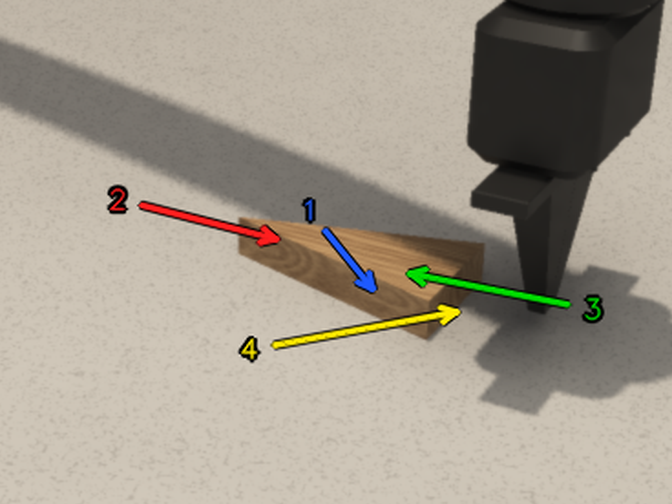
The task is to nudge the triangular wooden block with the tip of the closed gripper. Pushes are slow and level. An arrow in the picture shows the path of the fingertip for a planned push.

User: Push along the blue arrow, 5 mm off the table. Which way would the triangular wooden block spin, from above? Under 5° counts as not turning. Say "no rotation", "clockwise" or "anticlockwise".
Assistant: anticlockwise
